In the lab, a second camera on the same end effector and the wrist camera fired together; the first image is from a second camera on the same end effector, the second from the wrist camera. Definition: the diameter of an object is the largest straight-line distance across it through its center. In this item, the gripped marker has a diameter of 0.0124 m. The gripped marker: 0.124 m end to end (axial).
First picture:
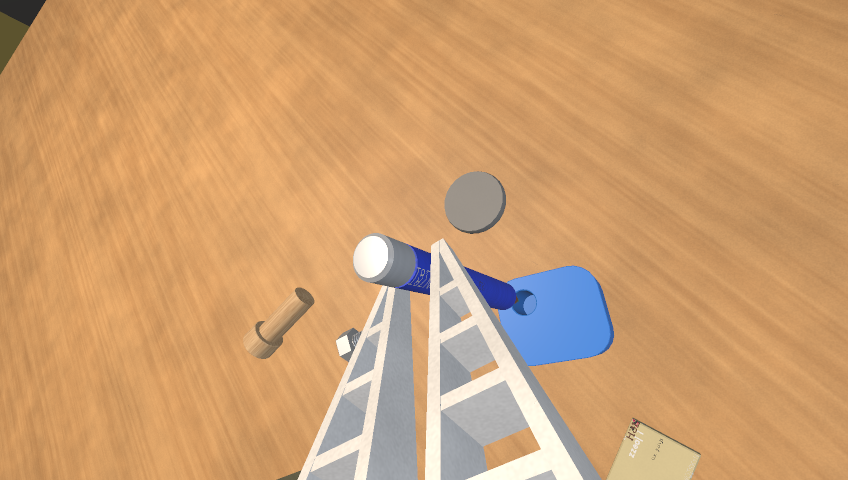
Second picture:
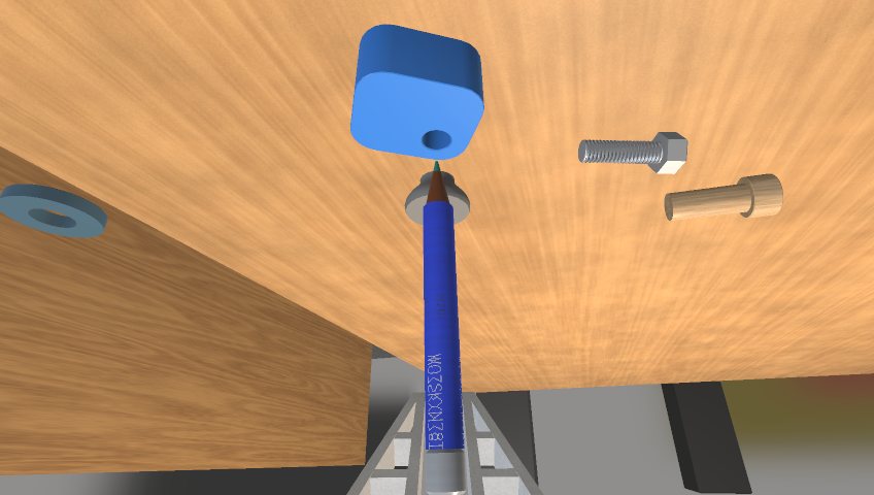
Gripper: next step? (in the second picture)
It's lined up and straight, so push it straight in.
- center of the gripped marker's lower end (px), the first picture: [517, 300]
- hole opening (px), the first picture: [523, 302]
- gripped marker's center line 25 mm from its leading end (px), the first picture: [501, 295]
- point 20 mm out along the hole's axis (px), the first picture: [513, 299]
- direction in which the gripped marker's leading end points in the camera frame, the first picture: [0.48, 0.21, 0.85]
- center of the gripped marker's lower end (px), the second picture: [436, 161]
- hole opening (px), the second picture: [436, 140]
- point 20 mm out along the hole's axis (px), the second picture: [436, 178]
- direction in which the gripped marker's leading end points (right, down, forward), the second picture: [-0.03, -0.90, 0.43]
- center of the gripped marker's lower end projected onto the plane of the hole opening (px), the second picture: [436, 140]
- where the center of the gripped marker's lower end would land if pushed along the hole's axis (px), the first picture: [523, 302]
